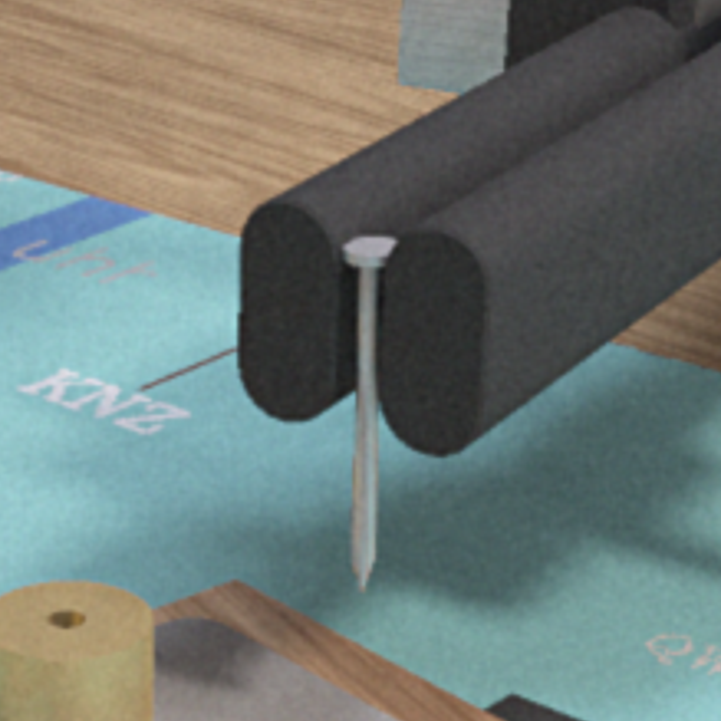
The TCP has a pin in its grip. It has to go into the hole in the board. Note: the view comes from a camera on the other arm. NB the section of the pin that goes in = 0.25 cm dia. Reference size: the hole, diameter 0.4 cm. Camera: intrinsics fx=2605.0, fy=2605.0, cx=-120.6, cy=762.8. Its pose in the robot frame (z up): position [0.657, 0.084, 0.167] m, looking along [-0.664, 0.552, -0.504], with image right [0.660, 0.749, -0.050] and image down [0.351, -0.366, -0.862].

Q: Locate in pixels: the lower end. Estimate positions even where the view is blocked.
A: (361, 589)
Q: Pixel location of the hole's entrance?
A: (66, 619)
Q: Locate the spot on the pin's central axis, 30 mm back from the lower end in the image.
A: (371, 306)
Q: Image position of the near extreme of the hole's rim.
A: (65, 628)
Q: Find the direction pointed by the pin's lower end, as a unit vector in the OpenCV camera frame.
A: [0.06, 0.86, 0.50]
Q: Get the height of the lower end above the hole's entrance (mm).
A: 2.2 mm
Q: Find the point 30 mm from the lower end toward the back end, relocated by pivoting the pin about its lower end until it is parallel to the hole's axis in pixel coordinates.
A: (375, 306)
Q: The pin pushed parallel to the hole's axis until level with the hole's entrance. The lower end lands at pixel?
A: (360, 609)
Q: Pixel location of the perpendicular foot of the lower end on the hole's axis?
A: (66, 599)
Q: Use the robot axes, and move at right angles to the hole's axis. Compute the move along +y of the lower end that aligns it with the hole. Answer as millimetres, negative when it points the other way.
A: -21.7
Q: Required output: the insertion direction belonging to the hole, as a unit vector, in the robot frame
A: [0.00, 0.00, -1.00]
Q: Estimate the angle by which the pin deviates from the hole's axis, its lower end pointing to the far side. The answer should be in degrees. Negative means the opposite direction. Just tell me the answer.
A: 0
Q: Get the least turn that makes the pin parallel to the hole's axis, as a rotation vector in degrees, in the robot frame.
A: [0, 1, 0]
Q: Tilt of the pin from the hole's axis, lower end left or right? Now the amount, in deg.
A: right, 1°
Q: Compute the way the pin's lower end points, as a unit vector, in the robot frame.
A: [0.01, 0.01, -1.00]
